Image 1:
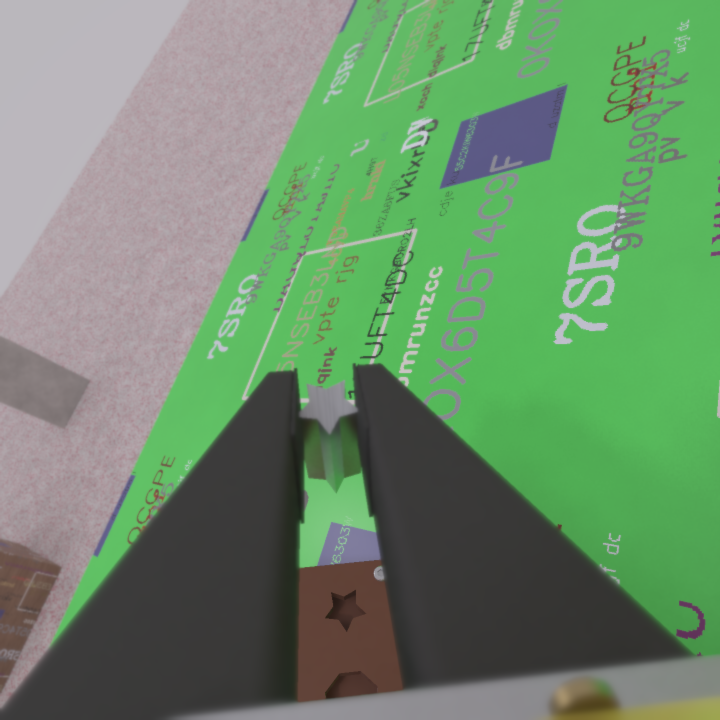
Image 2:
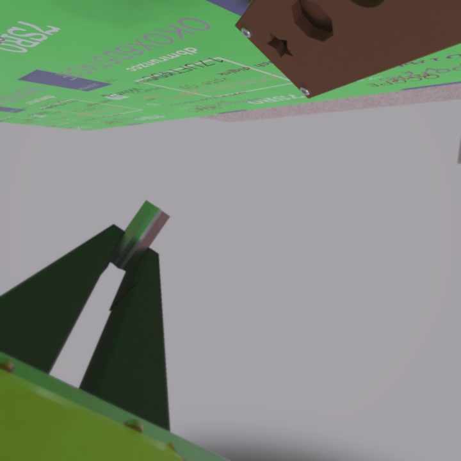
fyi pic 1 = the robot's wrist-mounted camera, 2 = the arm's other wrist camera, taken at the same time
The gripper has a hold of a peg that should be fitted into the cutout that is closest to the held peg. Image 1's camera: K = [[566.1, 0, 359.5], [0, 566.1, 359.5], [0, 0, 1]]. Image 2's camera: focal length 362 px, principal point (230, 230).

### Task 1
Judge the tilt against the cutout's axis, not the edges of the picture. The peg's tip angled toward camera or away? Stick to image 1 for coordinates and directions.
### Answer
away

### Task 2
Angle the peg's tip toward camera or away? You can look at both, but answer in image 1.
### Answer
toward

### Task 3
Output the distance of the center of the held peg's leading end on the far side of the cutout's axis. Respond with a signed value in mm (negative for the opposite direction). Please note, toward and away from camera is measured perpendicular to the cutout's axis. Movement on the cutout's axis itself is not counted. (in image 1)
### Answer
+6

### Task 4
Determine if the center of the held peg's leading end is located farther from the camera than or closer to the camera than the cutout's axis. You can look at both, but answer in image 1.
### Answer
farther

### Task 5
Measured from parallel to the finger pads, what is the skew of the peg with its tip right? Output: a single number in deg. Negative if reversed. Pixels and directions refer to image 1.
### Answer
+1

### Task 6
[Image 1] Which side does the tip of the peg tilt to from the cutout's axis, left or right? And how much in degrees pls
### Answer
right, 1°

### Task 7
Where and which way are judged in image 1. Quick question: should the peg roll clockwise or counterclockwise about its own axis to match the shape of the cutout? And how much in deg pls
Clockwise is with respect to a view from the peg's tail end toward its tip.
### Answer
0°

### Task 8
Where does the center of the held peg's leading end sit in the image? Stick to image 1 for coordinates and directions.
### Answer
(334, 467)

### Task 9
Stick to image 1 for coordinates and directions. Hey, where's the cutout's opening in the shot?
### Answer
(344, 608)

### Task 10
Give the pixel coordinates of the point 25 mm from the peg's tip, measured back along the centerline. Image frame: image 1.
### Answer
(328, 416)

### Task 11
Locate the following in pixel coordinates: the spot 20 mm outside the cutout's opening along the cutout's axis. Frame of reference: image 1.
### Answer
(343, 589)

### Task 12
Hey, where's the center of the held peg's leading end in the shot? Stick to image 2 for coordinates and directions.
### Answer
(157, 208)

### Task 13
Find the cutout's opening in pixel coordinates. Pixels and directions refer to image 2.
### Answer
(279, 46)

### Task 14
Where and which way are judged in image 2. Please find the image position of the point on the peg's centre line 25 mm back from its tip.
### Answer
(123, 256)

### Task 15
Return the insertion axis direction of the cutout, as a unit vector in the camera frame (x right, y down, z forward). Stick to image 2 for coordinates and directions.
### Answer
[0.59, -0.81, 0.03]

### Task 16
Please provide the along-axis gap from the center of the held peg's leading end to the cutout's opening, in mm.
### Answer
85 mm

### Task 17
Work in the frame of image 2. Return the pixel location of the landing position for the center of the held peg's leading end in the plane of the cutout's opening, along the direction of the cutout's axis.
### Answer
(273, 50)

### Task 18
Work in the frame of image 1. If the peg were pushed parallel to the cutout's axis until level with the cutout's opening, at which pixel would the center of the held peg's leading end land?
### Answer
(343, 589)

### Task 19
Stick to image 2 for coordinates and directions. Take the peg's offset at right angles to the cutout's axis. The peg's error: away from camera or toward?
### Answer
Away from the camera.

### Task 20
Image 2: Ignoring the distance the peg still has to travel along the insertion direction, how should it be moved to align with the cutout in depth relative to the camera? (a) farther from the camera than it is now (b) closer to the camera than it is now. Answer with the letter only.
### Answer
b
